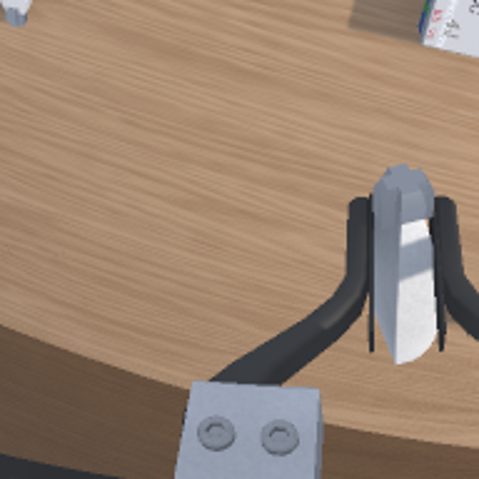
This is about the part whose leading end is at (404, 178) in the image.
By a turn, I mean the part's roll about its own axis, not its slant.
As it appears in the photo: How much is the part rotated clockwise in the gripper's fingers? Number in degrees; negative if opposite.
-18

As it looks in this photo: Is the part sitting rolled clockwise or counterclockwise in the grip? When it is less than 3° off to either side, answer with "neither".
counterclockwise

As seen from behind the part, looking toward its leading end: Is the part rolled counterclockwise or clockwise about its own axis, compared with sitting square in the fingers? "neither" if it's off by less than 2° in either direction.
clockwise
